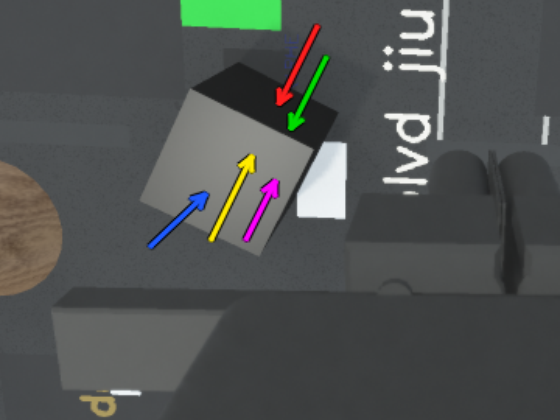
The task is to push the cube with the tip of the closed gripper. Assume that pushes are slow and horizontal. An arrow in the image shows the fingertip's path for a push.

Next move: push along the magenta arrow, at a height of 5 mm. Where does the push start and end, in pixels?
From [246, 239] to [274, 181]

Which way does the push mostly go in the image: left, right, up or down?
up

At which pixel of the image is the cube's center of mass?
[248, 152]

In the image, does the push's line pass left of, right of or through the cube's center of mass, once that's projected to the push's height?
Right of it

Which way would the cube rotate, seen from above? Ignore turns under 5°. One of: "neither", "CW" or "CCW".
CCW
